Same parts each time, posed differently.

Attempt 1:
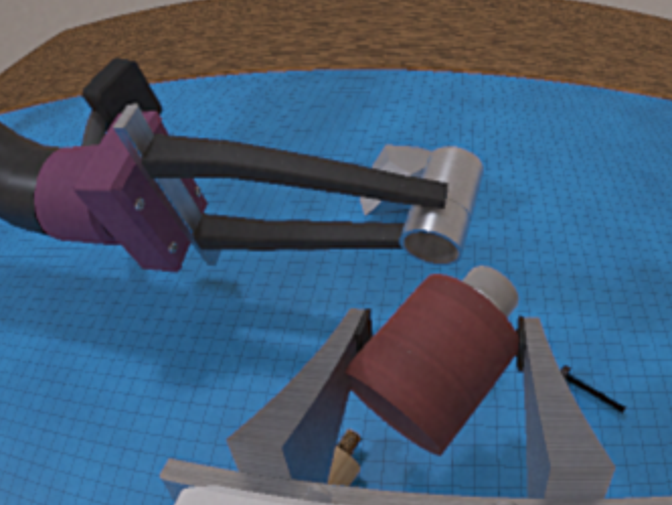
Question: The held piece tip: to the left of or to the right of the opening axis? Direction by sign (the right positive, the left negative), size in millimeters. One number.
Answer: +25.2
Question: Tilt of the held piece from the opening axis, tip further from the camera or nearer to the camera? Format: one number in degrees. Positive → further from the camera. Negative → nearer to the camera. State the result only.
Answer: 0
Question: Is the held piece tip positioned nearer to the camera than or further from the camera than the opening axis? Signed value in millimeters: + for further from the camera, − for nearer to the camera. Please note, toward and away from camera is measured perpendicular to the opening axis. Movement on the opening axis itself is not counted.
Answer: -18.9
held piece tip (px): (495, 286)

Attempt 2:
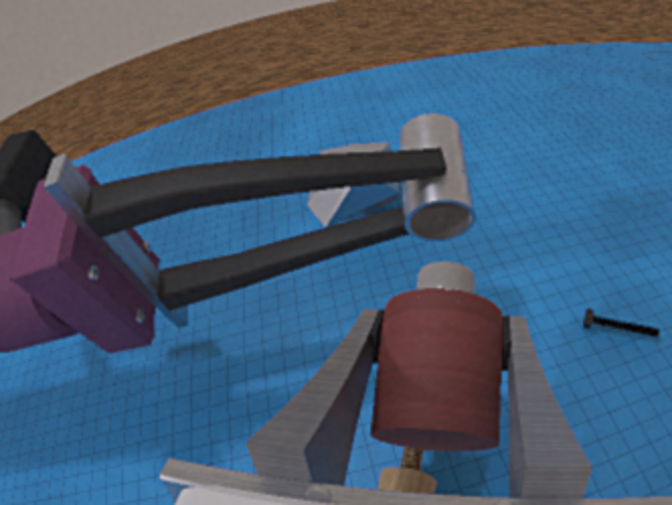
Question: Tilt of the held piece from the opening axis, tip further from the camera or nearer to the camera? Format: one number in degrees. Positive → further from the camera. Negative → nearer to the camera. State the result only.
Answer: 0
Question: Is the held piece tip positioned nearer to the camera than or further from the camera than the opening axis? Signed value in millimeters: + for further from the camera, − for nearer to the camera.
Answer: +2.0
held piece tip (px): (447, 275)

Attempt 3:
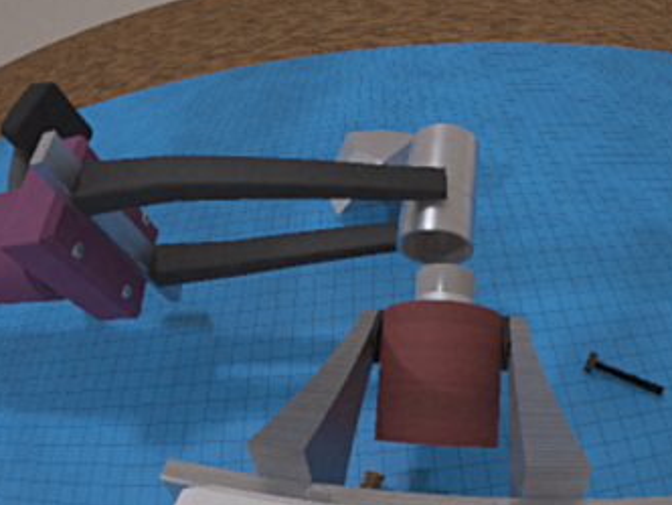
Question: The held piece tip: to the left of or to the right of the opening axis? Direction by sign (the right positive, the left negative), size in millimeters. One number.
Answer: +4.4
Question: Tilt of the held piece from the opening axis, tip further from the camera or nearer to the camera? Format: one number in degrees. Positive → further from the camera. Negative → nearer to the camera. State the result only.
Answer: -7
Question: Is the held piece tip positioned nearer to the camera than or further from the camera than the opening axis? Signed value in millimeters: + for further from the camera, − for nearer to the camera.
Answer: +6.4
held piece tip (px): (446, 273)

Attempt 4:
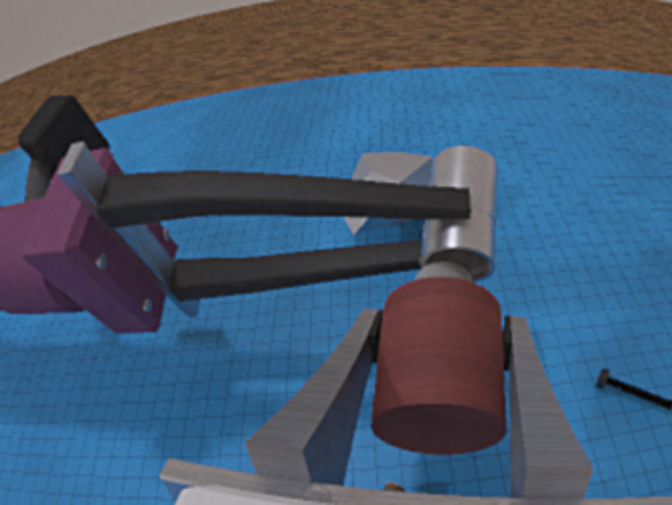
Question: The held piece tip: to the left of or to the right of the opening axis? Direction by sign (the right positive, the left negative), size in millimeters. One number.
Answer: -4.1
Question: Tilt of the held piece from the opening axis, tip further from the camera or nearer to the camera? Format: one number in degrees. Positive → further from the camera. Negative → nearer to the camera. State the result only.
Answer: +12
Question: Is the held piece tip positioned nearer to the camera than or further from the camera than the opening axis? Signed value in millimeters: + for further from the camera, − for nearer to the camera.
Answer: +5.7
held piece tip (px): (443, 279)

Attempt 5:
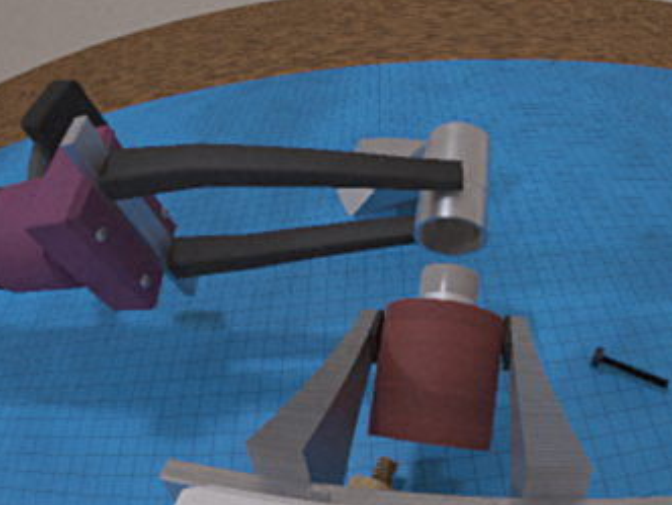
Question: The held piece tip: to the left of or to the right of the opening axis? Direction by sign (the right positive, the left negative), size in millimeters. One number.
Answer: +1.2
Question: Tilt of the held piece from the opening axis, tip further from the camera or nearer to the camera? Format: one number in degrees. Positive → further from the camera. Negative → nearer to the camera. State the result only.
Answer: -9
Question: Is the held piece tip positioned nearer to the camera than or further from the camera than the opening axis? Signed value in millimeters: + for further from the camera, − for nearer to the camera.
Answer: +2.3
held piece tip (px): (451, 274)

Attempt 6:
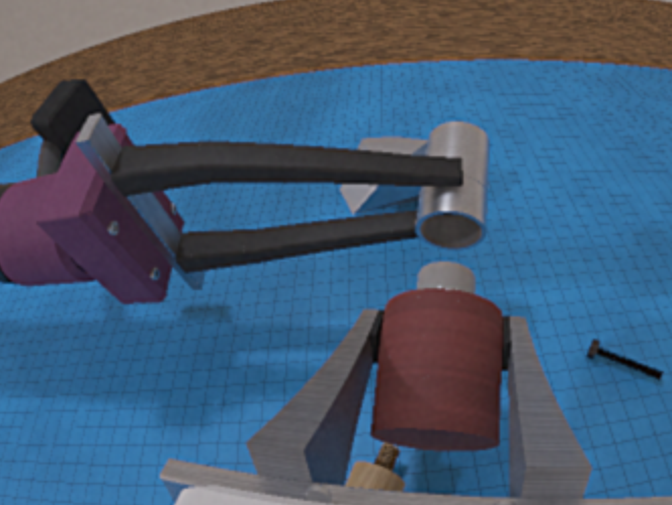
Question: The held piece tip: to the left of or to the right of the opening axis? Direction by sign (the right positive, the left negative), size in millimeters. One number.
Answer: 0.0
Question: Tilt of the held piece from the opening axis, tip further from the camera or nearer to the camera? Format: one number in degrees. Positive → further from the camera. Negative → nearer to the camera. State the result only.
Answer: 0
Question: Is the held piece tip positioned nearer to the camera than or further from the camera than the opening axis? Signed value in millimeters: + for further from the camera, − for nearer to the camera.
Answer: 0.0
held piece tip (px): (447, 275)

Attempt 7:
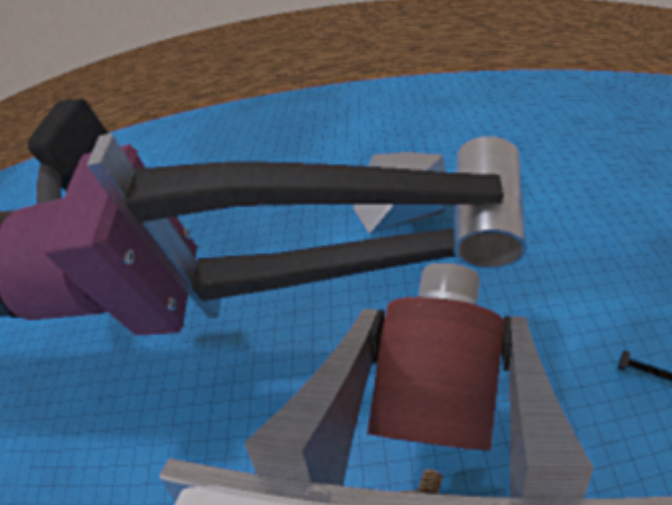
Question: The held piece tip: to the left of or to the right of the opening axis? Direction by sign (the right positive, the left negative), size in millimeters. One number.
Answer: -12.7
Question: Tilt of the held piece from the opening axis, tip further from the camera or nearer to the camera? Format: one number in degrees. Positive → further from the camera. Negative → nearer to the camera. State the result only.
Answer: -9
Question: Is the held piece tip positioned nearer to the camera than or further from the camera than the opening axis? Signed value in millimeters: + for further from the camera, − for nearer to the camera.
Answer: -1.7
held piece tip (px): (451, 274)

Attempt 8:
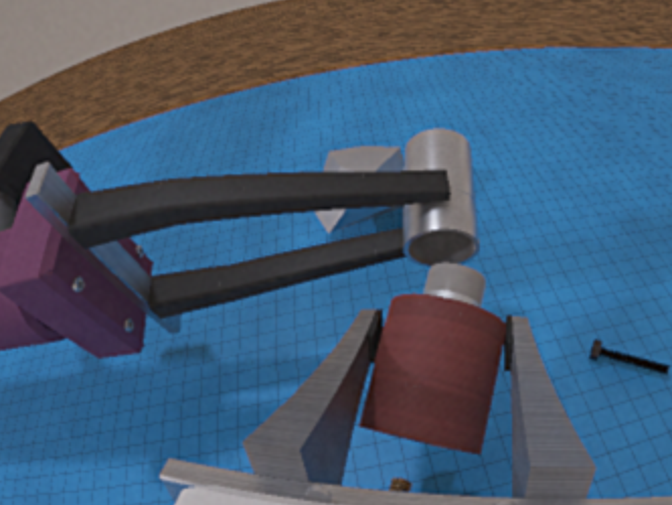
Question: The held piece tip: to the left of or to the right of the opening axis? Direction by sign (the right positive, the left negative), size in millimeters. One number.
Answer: +4.8
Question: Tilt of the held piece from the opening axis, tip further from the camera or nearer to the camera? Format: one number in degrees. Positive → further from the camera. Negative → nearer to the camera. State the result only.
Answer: -7
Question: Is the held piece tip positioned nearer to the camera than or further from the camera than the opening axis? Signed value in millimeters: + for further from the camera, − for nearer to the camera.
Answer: +4.8
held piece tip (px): (458, 275)
